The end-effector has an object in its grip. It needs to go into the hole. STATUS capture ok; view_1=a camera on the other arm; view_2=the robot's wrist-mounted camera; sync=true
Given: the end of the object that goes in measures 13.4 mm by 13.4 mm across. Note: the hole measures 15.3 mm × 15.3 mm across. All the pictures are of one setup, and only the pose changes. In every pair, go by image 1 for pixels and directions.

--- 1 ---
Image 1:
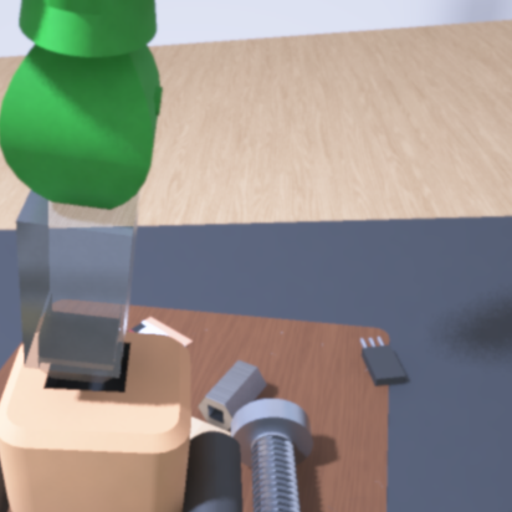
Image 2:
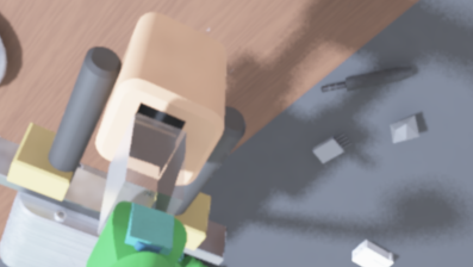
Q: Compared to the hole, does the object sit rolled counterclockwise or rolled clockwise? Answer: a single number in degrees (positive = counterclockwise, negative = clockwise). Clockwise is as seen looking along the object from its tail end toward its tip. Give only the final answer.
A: -0.4
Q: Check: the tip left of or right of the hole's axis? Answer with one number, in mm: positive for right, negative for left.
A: -2
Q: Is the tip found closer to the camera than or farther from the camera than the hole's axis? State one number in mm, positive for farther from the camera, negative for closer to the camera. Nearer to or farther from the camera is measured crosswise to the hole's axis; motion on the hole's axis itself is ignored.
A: 0

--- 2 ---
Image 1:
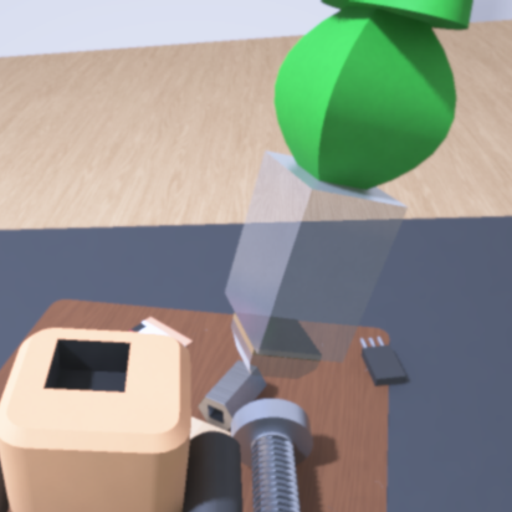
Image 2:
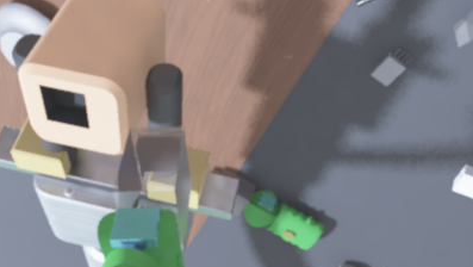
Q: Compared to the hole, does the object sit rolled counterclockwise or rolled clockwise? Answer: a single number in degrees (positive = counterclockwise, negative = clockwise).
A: +9.3
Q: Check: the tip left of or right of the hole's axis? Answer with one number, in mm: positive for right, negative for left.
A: +35
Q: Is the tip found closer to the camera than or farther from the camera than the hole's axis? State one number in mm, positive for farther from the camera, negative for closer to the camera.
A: 0

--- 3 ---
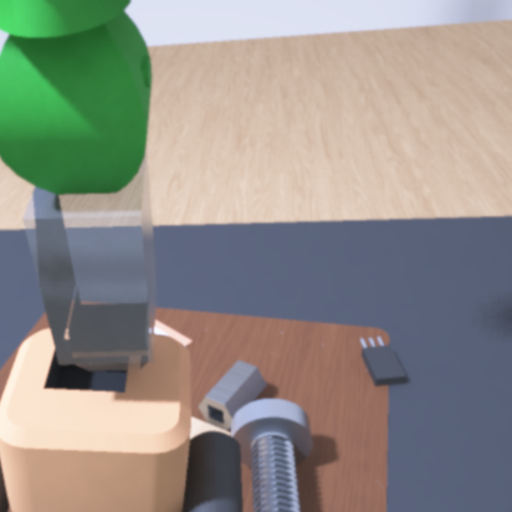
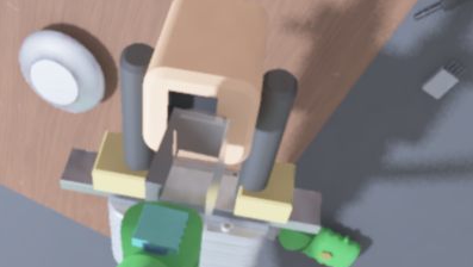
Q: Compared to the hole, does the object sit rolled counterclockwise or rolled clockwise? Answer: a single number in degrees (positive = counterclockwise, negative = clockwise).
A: +0.8
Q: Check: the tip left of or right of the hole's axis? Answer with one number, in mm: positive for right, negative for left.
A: +5

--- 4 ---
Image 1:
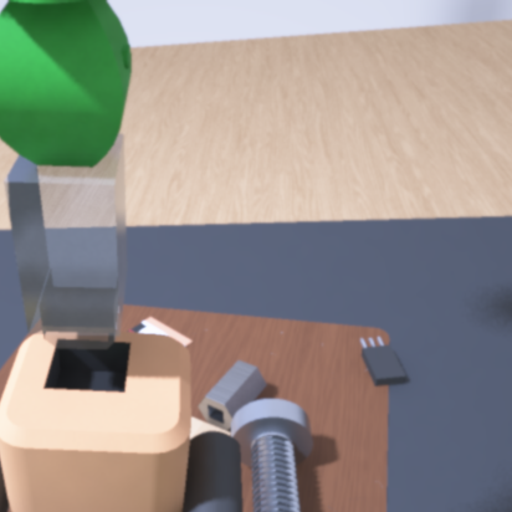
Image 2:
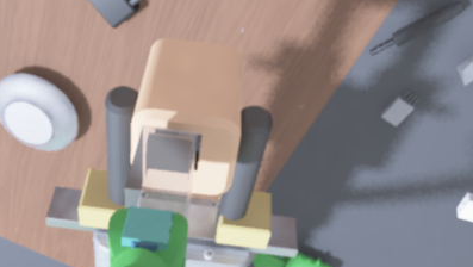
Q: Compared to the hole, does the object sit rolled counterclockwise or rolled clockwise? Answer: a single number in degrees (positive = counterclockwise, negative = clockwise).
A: +1.3
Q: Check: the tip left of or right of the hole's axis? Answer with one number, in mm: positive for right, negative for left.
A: -1
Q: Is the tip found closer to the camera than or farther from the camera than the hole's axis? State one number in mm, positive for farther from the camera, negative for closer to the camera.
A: +6

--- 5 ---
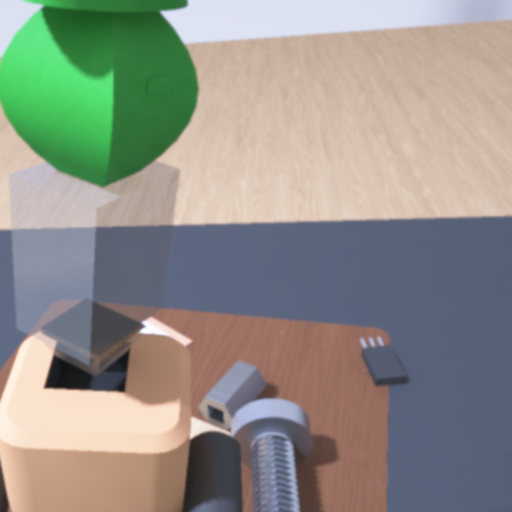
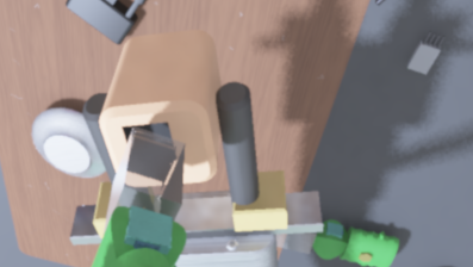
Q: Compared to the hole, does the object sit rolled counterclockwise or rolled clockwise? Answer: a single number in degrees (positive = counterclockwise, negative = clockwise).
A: -30.6
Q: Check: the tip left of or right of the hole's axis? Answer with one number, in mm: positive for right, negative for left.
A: 0
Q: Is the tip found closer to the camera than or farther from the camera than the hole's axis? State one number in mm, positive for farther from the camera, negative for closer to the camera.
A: 0

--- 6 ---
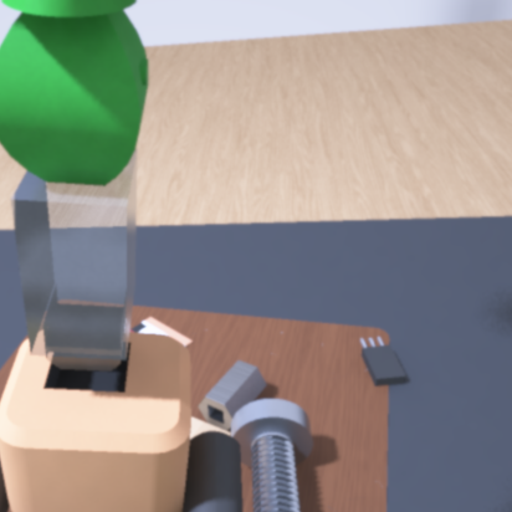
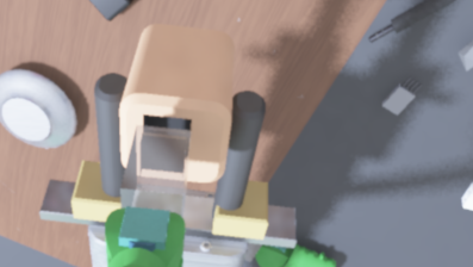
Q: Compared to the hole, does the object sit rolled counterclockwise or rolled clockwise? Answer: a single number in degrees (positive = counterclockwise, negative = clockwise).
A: 0.0
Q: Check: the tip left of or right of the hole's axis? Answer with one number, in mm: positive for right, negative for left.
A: 0
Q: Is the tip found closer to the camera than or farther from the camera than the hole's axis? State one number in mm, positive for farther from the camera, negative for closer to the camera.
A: 0
